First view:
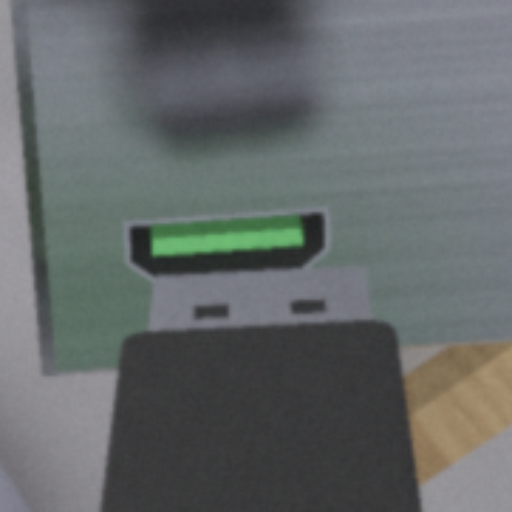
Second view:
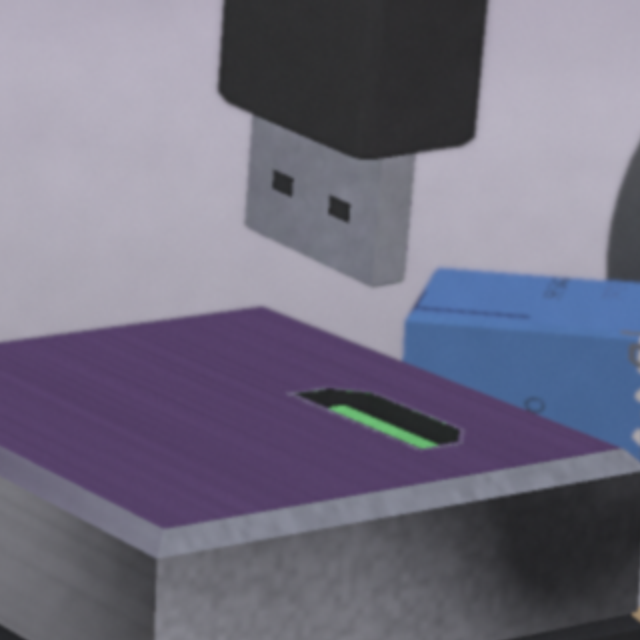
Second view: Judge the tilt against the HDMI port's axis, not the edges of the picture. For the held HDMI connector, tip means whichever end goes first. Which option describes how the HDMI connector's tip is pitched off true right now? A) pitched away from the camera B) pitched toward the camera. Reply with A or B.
A
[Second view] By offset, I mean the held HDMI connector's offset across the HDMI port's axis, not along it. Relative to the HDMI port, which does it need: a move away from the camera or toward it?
away
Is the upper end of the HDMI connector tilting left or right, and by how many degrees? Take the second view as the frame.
Right, 1.9 degrees
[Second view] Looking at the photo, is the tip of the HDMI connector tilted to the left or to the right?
To the left.
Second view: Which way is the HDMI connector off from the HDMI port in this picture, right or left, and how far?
Left, 4 mm
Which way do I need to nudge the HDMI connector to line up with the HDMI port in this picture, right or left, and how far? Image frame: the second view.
Right, 4 mm
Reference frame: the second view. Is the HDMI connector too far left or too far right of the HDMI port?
left
